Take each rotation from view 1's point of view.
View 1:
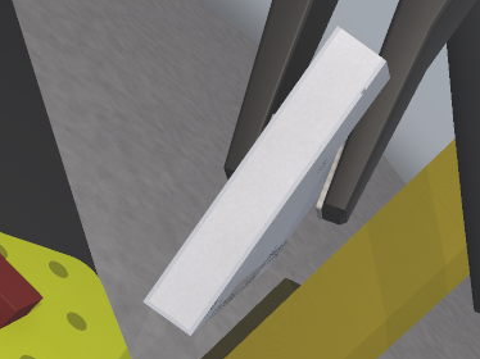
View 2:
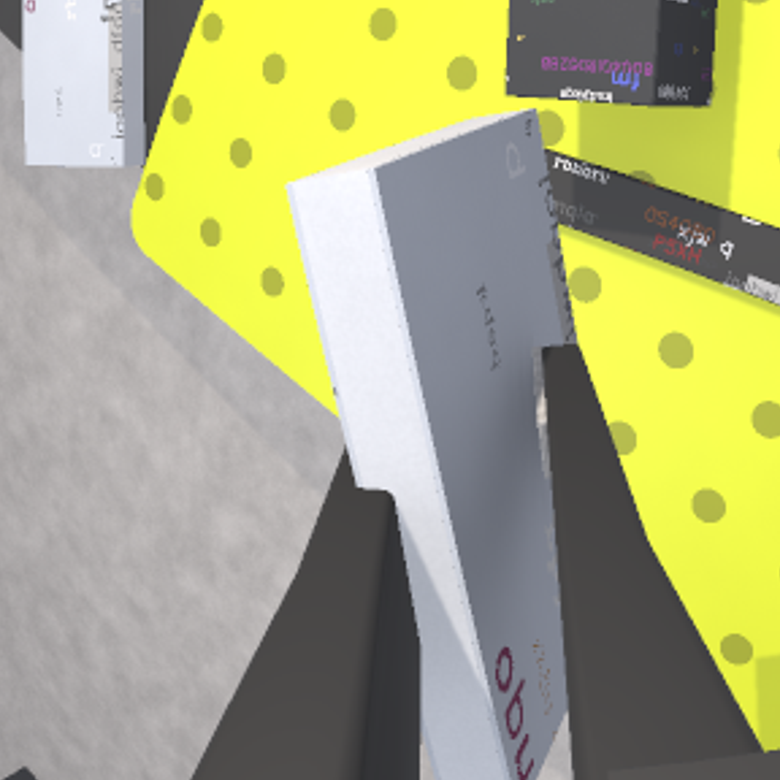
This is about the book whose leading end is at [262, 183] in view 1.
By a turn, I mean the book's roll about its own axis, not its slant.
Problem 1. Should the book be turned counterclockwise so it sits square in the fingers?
Yes

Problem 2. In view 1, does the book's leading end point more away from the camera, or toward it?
Toward
